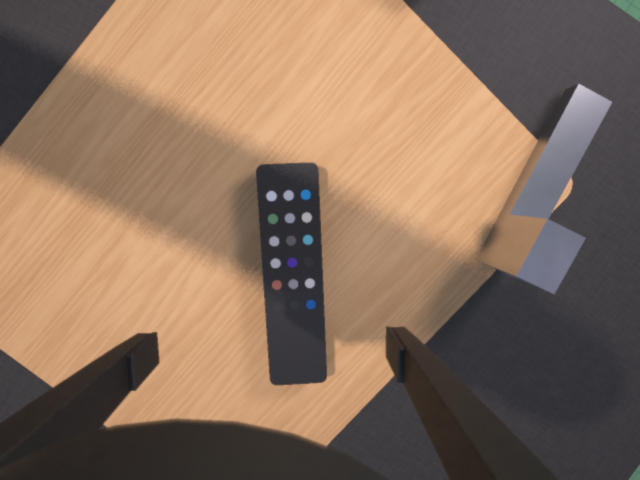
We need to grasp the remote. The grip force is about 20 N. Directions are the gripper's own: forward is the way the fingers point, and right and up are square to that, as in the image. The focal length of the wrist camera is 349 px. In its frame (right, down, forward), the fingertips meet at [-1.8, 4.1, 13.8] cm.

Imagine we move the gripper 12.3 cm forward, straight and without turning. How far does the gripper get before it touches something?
All the way

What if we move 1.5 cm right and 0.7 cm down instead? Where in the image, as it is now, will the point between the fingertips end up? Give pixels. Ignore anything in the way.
[312, 360]

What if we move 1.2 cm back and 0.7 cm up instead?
[269, 341]

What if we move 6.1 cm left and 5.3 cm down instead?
[128, 471]

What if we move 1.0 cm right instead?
[298, 343]

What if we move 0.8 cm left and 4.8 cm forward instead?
[266, 305]

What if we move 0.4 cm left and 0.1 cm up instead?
[262, 341]

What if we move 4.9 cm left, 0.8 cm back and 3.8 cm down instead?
[145, 451]

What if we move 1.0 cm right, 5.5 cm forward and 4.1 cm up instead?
[300, 226]
